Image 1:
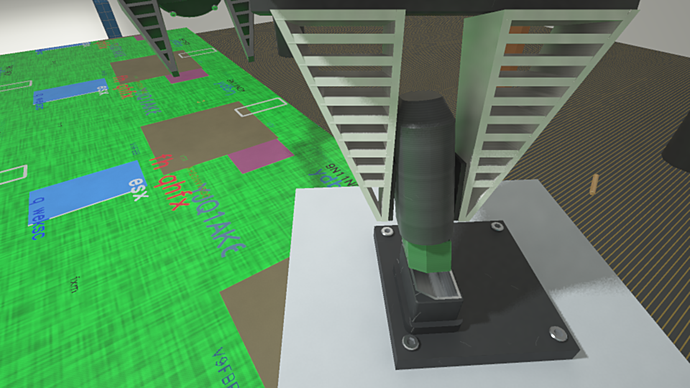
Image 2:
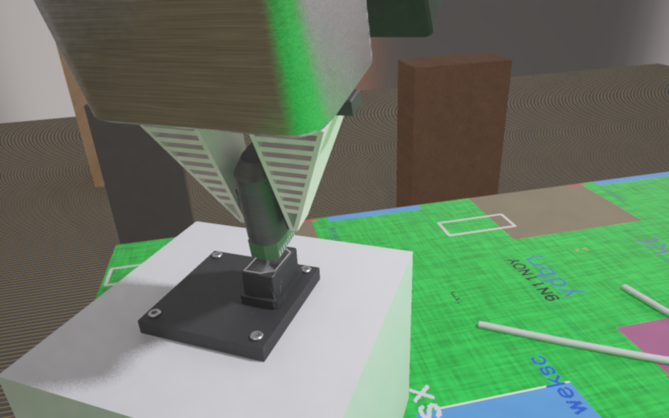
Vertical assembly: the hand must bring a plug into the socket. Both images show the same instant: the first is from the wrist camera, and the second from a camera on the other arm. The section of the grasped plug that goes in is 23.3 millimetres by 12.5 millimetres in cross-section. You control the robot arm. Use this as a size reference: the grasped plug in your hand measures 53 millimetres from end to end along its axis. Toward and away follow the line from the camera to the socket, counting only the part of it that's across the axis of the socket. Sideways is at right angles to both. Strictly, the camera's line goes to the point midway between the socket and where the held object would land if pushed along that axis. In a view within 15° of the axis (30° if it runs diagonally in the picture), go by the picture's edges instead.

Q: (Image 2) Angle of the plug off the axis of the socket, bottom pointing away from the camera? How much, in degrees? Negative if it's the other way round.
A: +16
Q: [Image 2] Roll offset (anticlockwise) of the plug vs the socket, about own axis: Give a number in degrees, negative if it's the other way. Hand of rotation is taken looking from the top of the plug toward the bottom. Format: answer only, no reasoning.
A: -3
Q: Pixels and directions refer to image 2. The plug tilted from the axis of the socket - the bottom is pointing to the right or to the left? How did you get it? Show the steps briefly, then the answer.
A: Bottom at (275, 242)
30 mm back along its center line: (266, 194)
If it were straight, that would be at (269, 183)
The difference has a component of 3.5 px to the left
At about 2.33 px/mm, that's 3.5 / 2.33 = 1.5 mm
Its top leans asin(1.5 / 30) = 3° that way, so its bottom points to the right
Answer: Right
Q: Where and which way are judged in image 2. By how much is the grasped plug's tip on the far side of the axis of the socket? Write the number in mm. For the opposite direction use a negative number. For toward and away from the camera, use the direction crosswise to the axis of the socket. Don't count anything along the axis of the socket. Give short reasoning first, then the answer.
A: Image 2: bottom at (275, 242), socket at (269, 259)
Image 1: bottom at (423, 252), socket at (430, 268)
Let g be the gap along the axis, d the offset away from image 2's camera, and s the offset to the right in image 2
s ≈ 3.5 mm
In image 2 it looks 7.2 mm out along the axis: 0.86 g + 0.51 d = 7.2
In image 1 it looks 4.8 mm out along the axis: 0.64 g - 0.45 d - 0.62 s = 4.8
Solving: g = 9.5 mm, d = -1.9 mm
Answer: -1.9
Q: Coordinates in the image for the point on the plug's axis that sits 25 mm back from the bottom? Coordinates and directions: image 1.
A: (421, 185)
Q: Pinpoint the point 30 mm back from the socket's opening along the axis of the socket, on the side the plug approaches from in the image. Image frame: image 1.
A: (445, 207)
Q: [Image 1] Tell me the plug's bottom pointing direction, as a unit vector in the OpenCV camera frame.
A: [0.12, 0.91, 0.40]
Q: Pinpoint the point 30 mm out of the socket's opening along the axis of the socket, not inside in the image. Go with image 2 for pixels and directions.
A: (263, 202)
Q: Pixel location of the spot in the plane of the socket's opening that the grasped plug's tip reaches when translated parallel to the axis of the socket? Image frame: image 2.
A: (277, 260)
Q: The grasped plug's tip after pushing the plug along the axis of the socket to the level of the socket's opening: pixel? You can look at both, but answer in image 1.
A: (419, 269)
